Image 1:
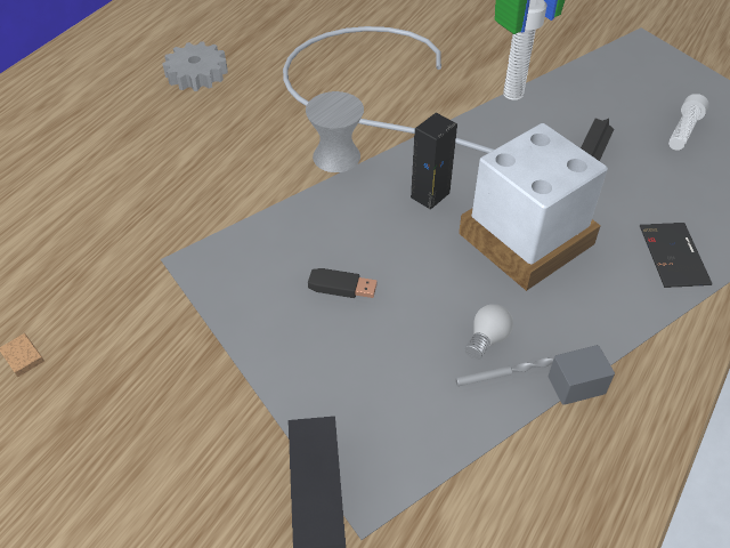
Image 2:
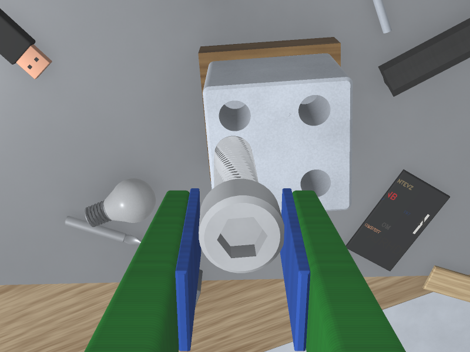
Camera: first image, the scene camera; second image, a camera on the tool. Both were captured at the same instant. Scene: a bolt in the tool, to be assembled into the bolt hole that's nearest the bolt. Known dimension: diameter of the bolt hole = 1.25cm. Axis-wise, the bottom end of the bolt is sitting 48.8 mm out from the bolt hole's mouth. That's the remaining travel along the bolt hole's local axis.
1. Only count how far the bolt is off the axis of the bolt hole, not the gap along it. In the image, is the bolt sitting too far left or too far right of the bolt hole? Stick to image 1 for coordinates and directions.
Left
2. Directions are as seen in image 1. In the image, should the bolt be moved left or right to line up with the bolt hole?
Right
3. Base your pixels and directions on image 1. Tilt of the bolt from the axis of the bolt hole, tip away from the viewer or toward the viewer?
Toward
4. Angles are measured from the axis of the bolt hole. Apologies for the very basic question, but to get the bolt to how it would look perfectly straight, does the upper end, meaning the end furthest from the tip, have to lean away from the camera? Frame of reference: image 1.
No
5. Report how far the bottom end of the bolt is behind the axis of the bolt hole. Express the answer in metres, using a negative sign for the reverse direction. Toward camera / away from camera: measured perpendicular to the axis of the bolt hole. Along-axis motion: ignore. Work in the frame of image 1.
0.0012
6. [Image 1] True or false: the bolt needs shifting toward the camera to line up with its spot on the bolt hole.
True
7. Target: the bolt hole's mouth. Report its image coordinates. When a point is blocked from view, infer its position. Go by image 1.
(505, 159)
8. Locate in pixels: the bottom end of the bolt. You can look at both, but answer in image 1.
(513, 94)
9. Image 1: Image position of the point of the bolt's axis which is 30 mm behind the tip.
(521, 48)
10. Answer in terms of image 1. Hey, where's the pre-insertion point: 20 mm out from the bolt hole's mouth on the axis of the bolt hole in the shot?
(509, 135)
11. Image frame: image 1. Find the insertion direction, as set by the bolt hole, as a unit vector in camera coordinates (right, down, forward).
[0.01, 0.64, 0.76]
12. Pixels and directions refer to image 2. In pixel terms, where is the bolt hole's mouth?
(234, 115)
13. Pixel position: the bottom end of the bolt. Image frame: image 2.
(233, 153)
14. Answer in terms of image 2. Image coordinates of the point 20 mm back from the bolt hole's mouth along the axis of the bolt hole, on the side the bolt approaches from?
(234, 131)
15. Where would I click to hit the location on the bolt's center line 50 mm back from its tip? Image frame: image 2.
(240, 222)
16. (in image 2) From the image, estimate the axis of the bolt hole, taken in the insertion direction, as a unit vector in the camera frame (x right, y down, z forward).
[0.00, -0.38, 0.92]
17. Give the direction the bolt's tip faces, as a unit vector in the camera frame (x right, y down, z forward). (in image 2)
[-0.04, -0.35, 0.94]
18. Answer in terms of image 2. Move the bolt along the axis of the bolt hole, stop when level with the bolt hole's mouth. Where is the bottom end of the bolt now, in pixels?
(233, 110)
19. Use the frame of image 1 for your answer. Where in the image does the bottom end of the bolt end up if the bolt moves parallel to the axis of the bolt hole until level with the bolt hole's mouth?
(502, 158)
